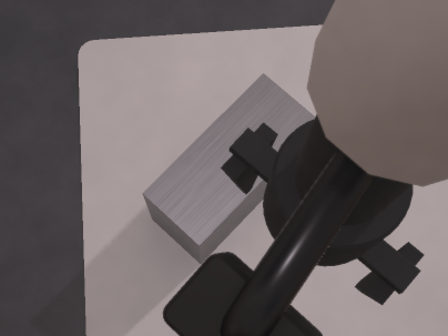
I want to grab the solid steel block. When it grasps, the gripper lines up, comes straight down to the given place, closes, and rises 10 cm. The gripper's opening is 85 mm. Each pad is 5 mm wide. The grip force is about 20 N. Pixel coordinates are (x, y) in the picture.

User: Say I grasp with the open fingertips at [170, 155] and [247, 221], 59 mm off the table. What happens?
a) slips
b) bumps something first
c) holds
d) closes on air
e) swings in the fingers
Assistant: a
